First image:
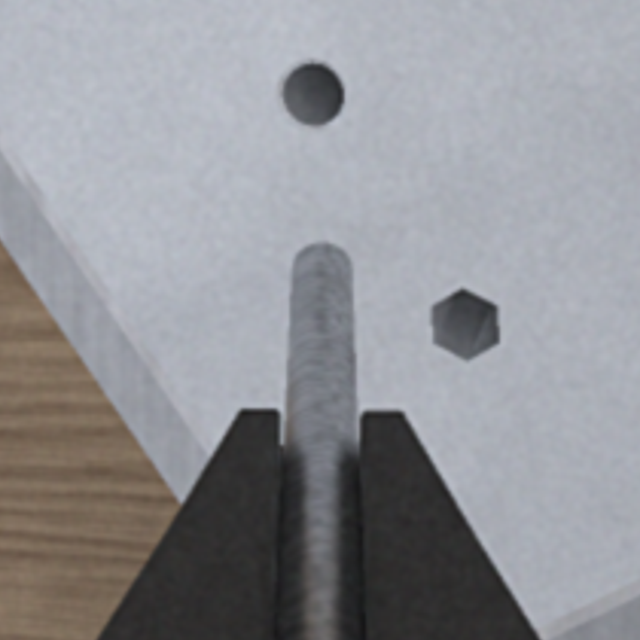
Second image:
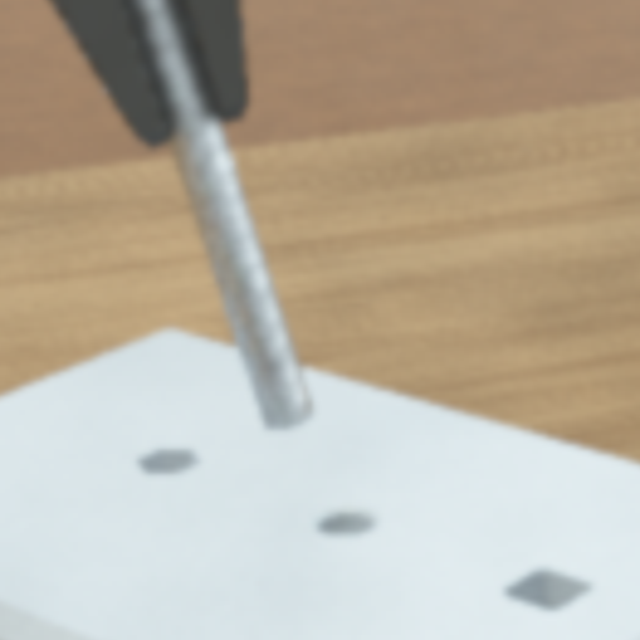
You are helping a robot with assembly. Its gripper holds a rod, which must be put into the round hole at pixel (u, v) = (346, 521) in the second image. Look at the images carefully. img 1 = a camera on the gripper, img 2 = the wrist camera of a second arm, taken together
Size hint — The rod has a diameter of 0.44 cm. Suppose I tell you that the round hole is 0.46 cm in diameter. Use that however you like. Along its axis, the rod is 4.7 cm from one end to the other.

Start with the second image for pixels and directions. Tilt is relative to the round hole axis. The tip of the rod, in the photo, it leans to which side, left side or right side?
right
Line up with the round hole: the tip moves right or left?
Right
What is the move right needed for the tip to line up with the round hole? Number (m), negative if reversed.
0.0039
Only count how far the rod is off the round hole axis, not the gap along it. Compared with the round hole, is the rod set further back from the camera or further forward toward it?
Further back
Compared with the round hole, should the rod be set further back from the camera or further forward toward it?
Further forward
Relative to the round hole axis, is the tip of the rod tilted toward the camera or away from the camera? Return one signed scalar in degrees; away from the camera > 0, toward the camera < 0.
-7
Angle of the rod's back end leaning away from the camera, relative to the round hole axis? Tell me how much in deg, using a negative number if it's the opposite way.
7
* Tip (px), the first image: (322, 268)
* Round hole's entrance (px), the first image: (312, 95)
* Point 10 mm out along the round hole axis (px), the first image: (277, 120)
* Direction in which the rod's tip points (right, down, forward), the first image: [0.04, -0.40, 0.92]
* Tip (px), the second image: (290, 421)
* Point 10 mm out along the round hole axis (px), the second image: (339, 404)
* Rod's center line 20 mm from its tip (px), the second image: (214, 192)
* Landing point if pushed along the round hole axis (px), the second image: (293, 466)
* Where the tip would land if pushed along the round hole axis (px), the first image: (334, 254)
